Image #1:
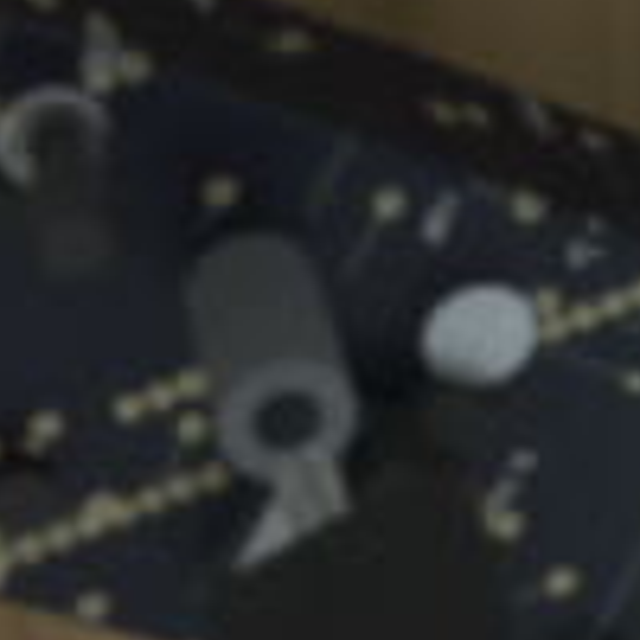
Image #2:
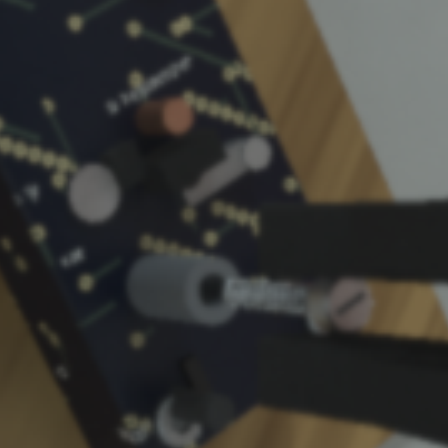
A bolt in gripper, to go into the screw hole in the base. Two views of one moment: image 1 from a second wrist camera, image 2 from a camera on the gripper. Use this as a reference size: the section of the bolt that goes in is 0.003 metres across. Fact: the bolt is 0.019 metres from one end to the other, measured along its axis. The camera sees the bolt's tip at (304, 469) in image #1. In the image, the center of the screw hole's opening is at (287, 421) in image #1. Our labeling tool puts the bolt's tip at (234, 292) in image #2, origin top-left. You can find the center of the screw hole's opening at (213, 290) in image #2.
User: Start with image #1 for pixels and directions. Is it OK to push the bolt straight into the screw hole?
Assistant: Yes. It's lined up and straight, so slide it straight in.
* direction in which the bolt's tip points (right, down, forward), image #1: [-0.19, -0.34, 0.92]
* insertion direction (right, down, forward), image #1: [-0.19, -0.34, 0.92]
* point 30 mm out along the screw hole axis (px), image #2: (400, 308)
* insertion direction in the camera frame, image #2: [-0.38, 0.00, 0.93]
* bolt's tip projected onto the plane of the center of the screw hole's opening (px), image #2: (212, 290)
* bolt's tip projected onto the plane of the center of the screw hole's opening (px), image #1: (290, 419)
